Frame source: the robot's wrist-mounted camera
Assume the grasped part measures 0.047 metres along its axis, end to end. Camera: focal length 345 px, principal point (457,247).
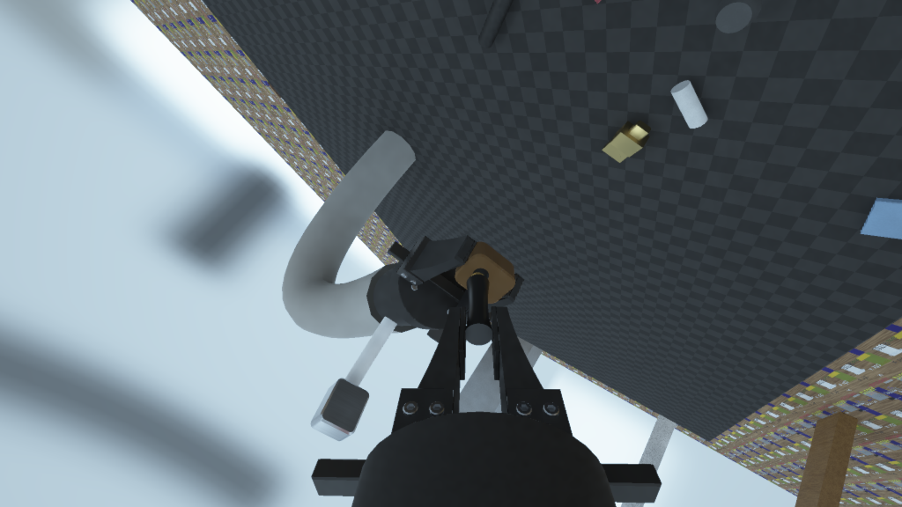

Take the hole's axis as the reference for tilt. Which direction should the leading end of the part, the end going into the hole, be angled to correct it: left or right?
right
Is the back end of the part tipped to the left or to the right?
right
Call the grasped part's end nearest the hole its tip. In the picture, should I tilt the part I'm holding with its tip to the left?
No
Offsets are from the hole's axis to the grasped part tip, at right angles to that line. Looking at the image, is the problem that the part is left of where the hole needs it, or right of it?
It's left of it.
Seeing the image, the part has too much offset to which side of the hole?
The left
